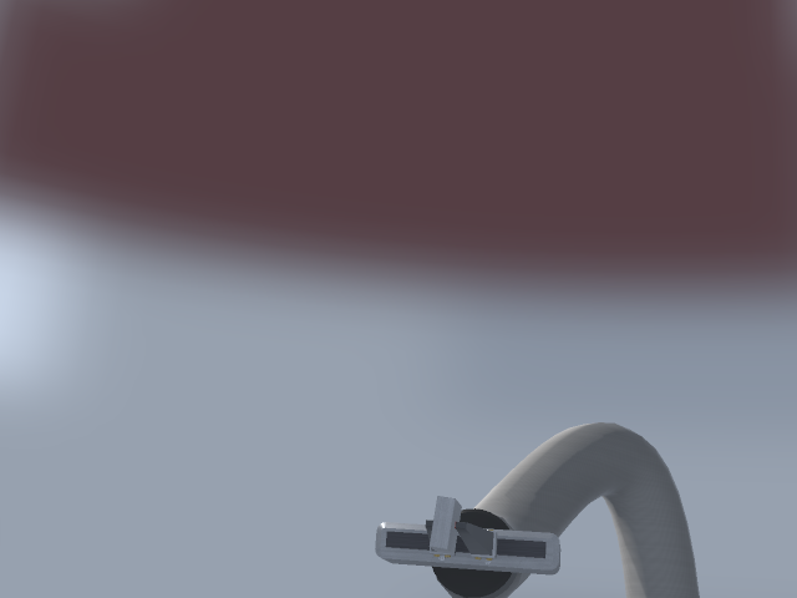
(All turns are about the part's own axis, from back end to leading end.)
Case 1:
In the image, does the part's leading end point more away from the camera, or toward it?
toward
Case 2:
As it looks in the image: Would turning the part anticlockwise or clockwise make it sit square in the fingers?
anticlockwise
